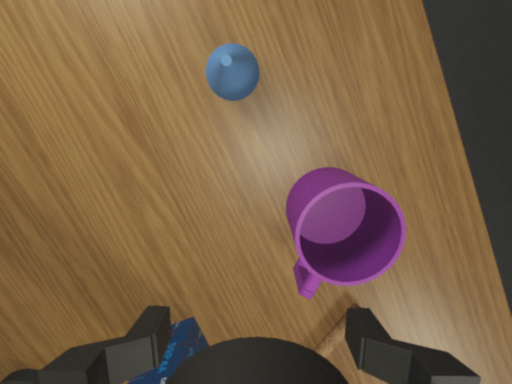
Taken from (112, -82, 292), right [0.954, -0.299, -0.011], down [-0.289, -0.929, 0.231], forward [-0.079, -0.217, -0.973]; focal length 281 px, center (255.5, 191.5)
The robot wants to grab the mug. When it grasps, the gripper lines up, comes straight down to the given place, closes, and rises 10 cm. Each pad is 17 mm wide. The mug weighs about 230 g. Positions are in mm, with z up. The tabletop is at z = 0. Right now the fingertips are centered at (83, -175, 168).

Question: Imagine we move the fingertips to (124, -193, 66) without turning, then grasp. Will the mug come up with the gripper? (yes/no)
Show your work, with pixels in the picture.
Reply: Open fingertips: (258, 246) and (361, 247)
Their height above the table: 66 mm
Way in: clear.
The fingers overlap it by 16 mm from their tips.
Width at the pads: 11 mm
Once gripped, the pads press on it about 5° from head-on.
Weight: about 230 g
Center of mass: (331, 222), 38 mm horizontally from the middle of where it's gripped
The pads can hold that.
Answer: yes
